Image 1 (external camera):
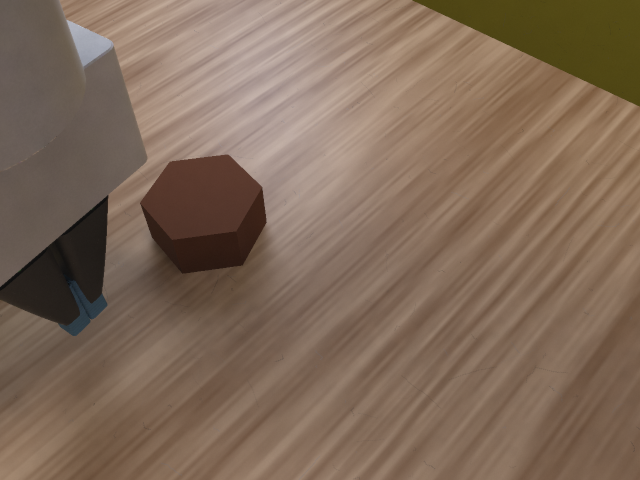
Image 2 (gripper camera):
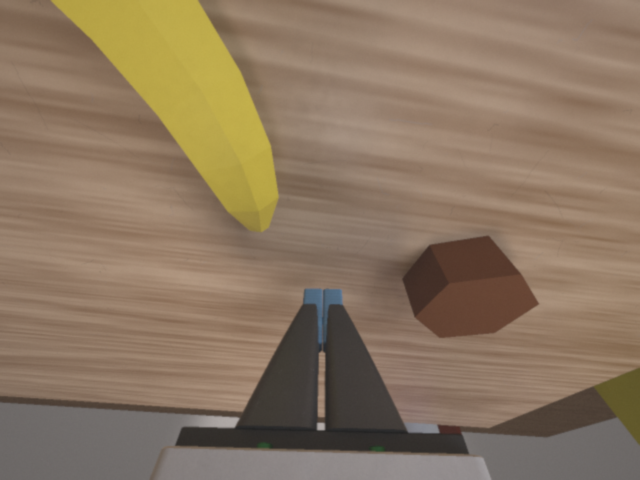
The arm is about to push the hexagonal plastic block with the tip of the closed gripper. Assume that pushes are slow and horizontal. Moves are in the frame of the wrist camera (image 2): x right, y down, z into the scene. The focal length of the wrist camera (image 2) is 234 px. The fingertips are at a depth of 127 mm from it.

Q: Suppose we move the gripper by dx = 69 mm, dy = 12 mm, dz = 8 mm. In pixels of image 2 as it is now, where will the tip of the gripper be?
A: (441, 311)

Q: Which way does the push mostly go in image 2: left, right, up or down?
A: right

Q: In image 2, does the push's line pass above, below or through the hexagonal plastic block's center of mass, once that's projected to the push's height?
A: Below it

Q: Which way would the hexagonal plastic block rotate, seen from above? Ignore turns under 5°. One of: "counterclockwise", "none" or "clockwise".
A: counterclockwise

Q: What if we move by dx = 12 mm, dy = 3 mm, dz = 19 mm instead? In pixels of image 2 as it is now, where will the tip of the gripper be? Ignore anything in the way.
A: (341, 291)

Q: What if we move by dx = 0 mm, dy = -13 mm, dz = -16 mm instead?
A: (323, 275)
